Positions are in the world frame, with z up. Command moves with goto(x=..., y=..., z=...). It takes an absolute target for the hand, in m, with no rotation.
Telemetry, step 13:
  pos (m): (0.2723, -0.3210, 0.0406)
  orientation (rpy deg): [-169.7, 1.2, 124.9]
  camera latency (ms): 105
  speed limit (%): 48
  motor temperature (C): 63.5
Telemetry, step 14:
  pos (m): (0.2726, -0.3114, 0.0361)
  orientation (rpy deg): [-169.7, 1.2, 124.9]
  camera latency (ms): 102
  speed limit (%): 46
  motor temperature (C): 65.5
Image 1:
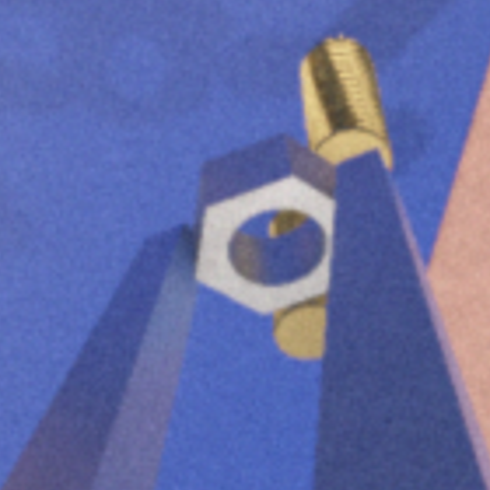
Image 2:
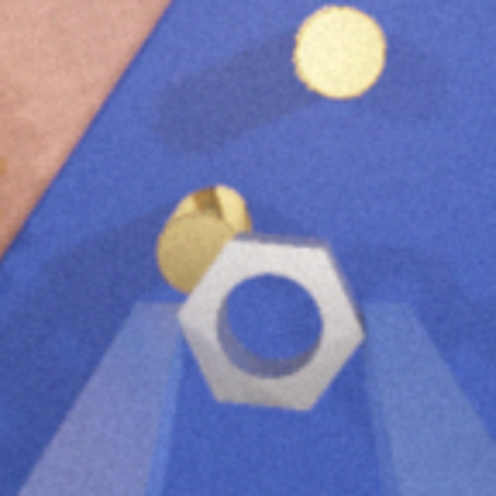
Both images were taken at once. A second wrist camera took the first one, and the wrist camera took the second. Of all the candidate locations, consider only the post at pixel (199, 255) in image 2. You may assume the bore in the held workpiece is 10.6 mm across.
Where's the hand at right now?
(0.2726, -0.3114, 0.0361)

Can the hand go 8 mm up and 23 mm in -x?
goto(x=0.2496, y=-0.3114, z=0.0441)
